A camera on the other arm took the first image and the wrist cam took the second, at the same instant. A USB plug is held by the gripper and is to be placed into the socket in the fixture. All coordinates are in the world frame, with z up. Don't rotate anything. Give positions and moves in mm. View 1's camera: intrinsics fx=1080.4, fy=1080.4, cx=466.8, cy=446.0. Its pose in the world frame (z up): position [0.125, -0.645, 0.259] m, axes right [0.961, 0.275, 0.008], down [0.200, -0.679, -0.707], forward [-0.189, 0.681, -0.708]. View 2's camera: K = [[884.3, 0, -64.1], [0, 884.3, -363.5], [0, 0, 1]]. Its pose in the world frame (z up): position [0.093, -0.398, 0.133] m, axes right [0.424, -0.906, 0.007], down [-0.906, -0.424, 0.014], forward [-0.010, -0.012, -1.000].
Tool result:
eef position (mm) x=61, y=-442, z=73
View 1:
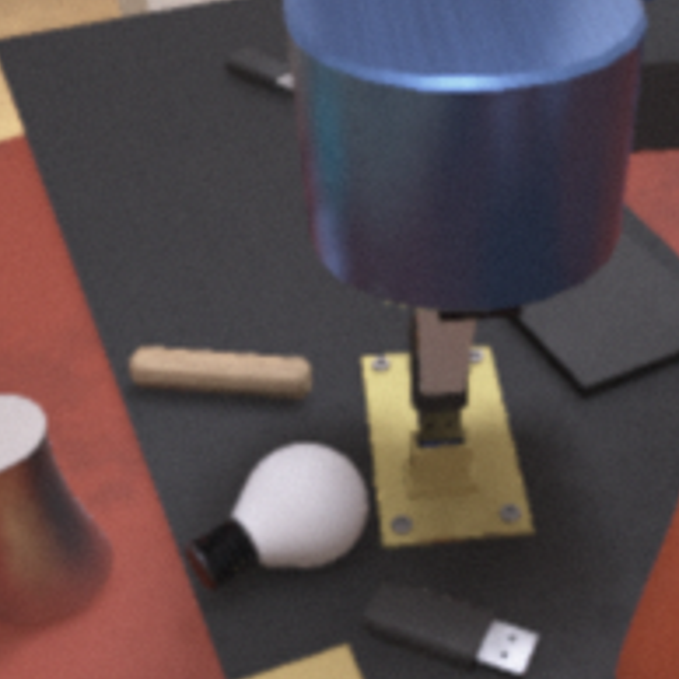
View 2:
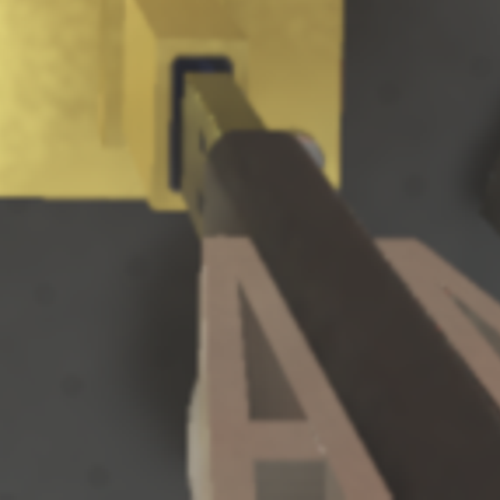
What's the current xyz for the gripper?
x=61, y=-442, z=73

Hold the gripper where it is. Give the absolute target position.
x=61, y=-442, z=73
